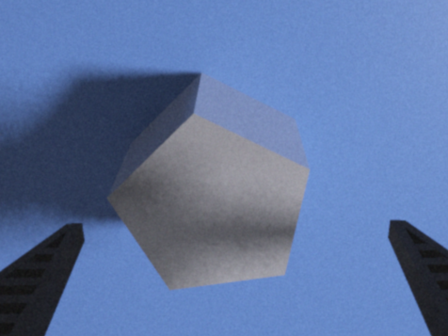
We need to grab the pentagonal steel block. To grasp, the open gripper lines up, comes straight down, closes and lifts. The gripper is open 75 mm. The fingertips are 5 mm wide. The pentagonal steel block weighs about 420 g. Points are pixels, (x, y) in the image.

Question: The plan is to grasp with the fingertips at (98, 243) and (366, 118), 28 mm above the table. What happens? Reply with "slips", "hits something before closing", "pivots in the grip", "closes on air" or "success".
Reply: success
